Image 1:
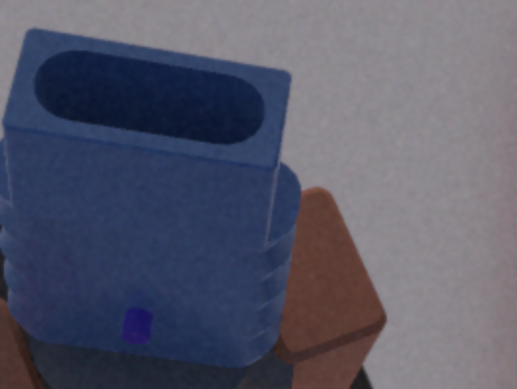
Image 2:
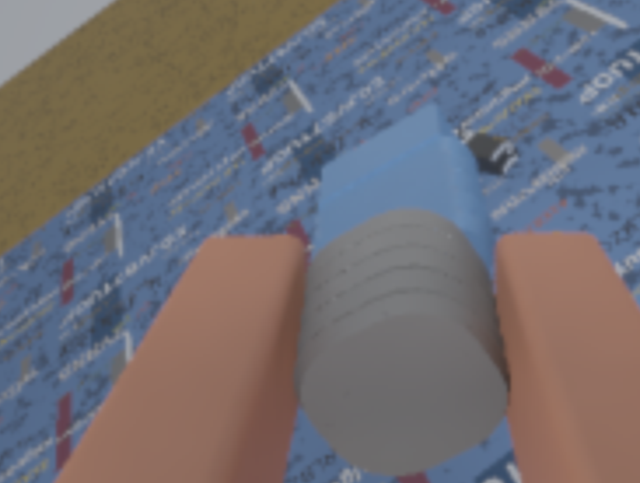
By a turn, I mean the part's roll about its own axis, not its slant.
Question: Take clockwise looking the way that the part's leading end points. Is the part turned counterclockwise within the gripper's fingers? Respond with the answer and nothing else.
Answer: yes
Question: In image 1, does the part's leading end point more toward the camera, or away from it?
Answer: toward
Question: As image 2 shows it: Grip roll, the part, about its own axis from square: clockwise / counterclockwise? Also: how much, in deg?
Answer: counterclockwise, 31°
